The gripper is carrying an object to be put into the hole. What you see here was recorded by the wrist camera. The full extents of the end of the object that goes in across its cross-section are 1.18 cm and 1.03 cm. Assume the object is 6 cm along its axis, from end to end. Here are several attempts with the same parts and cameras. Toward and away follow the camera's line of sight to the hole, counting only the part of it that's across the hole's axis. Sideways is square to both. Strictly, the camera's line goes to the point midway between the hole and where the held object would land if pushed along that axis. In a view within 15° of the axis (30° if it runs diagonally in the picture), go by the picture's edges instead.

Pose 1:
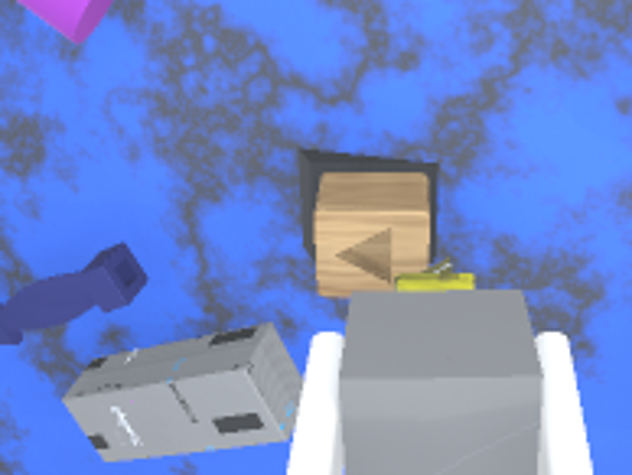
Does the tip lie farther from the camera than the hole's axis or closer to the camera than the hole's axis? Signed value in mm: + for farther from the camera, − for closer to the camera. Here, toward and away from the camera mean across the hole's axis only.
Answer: 5.5
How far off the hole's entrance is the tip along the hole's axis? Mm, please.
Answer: 1.0 mm

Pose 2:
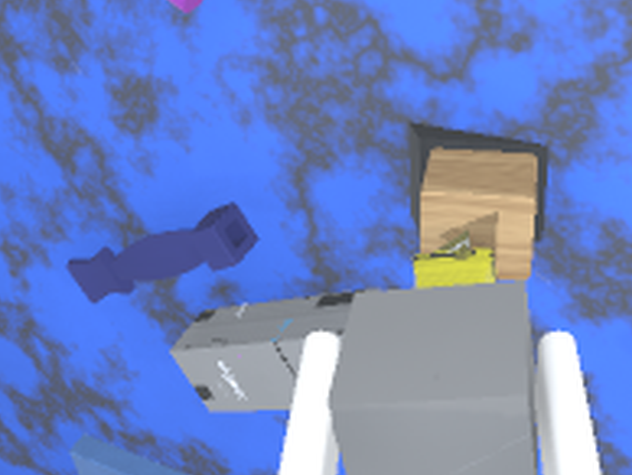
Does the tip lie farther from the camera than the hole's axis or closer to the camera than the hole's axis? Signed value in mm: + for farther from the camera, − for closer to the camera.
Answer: 2.7
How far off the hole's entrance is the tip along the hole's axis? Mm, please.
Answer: 2.7 mm

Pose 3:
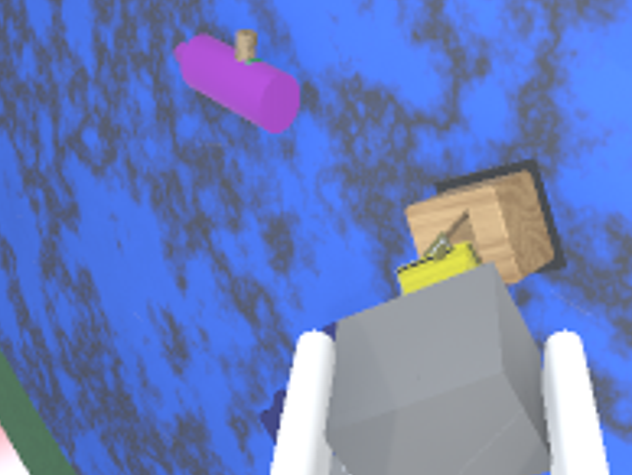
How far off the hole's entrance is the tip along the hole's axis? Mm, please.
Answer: 8.6 mm

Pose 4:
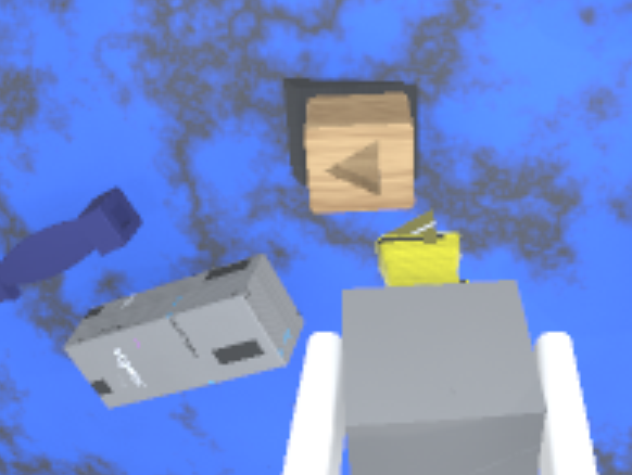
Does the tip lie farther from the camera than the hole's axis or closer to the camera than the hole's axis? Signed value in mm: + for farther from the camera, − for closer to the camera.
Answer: 5.2
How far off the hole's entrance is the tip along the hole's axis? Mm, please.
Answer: 20.9 mm

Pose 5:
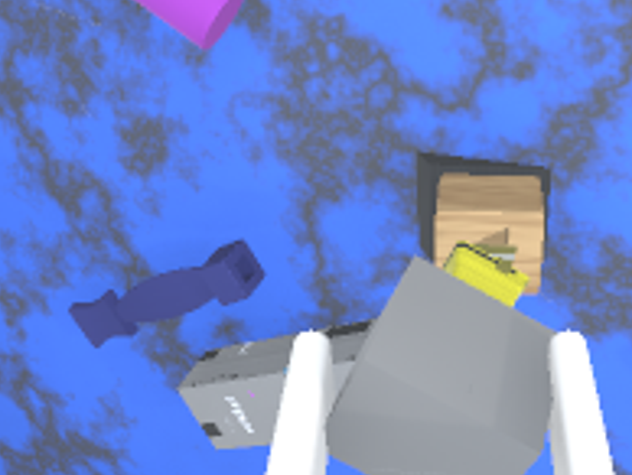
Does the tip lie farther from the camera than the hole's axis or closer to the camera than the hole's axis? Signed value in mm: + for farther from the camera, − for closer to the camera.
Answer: -6.3
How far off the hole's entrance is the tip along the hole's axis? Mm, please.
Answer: 11.1 mm
